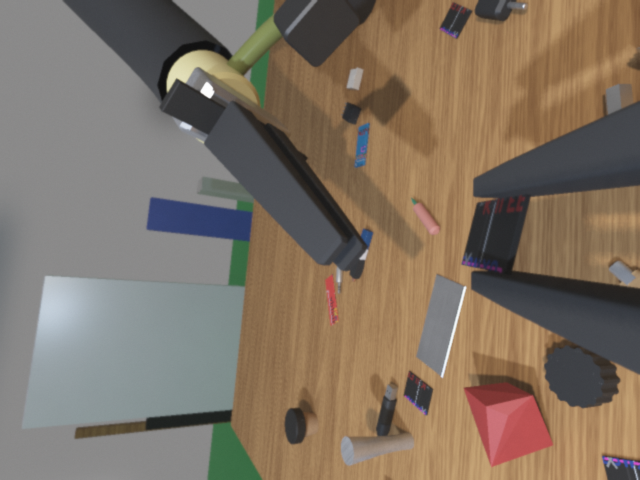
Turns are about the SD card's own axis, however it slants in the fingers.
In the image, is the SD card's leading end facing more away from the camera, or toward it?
away
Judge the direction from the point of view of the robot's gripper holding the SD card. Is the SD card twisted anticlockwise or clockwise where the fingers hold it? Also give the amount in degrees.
clockwise, 13.4°
